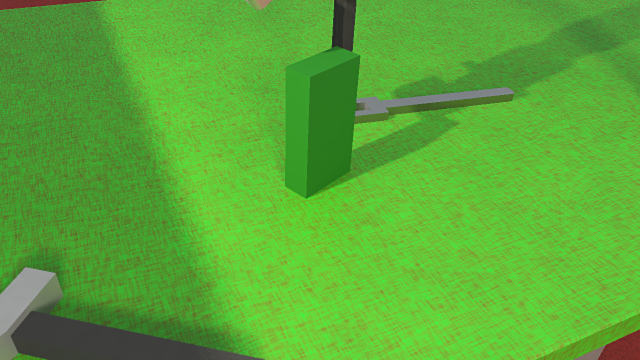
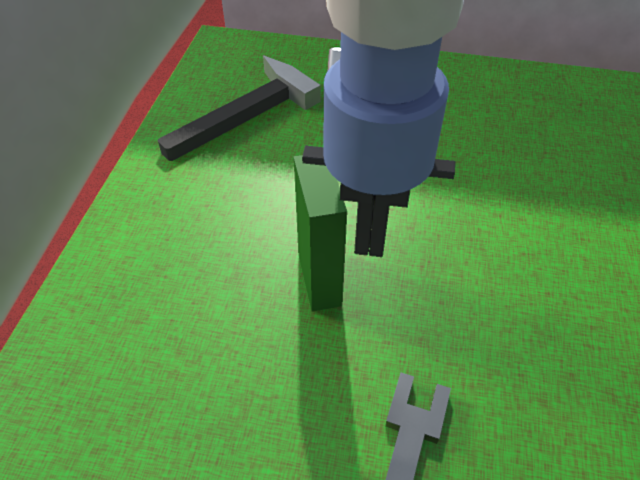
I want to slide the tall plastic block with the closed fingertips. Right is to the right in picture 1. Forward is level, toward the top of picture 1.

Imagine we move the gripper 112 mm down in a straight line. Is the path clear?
No
